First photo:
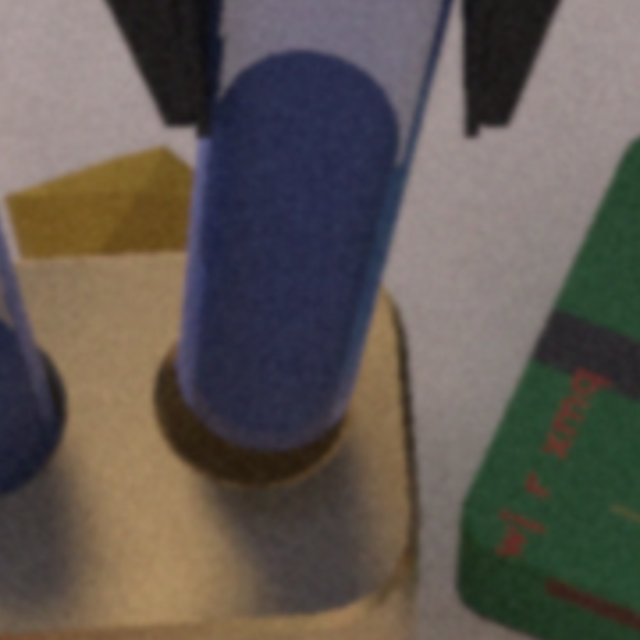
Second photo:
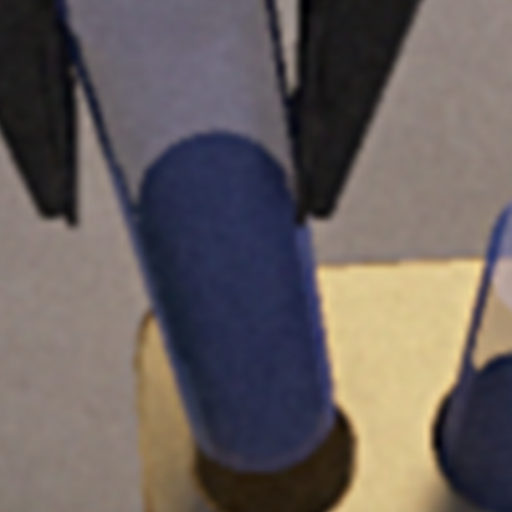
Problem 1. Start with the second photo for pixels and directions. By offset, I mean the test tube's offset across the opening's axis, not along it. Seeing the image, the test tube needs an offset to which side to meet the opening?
The right

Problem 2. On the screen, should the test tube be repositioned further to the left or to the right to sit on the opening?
It should be repositioned further to the right.

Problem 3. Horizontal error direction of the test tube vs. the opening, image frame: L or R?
L

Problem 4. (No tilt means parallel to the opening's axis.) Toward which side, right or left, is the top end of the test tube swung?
left

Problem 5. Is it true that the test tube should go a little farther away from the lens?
No
